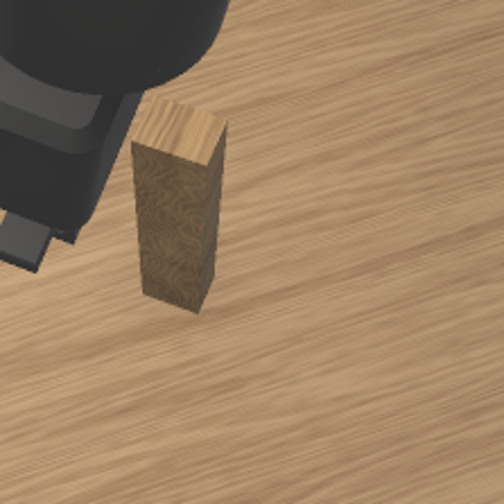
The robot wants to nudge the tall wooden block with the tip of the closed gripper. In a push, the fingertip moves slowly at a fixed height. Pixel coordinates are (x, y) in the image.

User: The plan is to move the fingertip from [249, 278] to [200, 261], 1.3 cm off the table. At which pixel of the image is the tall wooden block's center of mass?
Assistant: [178, 219]

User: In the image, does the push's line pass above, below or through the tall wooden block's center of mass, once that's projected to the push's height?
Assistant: Above it

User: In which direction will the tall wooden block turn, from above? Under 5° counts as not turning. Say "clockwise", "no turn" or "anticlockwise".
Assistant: anticlockwise
